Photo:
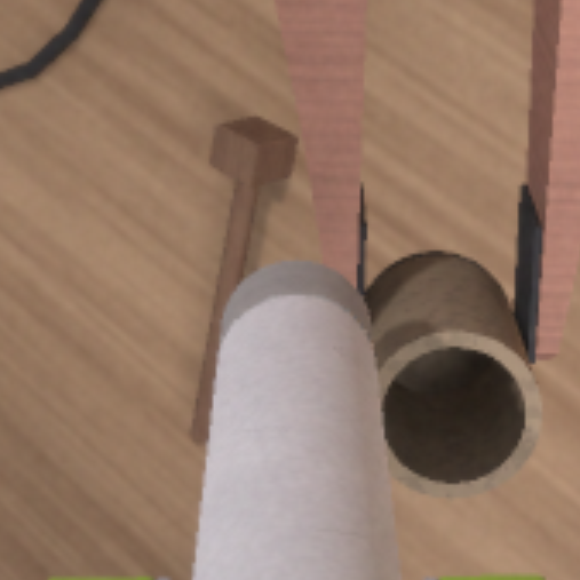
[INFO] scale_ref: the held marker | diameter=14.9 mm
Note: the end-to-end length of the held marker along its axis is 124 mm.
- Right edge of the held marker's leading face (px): [360, 321]
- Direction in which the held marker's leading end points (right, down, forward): [-0.01, -0.23, 0.97]
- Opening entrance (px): [453, 415]
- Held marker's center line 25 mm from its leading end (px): [296, 420]
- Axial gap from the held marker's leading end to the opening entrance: 10.4 mm
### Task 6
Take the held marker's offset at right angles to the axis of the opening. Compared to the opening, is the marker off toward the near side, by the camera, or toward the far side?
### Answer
Toward the near side, 15.1 mm.
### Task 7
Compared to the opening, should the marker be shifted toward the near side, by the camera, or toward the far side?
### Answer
Toward the far side, 15.1 mm.
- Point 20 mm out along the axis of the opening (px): [469, 491]
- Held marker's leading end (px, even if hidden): [296, 329]
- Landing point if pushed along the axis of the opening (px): [296, 297]
